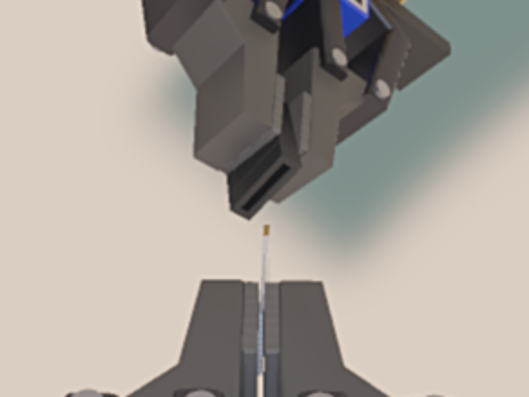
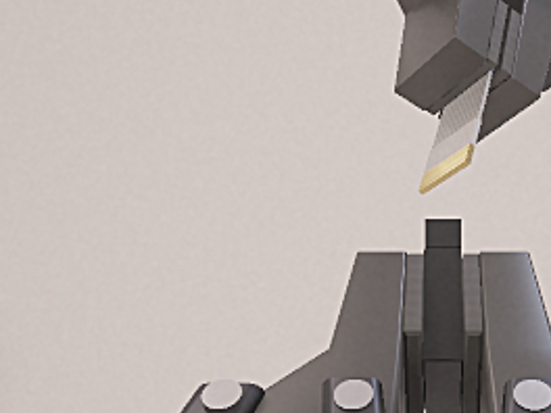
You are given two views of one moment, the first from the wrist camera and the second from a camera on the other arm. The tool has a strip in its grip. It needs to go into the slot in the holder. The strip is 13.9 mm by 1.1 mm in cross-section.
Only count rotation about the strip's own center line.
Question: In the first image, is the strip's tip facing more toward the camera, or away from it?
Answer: Away
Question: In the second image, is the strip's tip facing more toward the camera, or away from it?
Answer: Toward
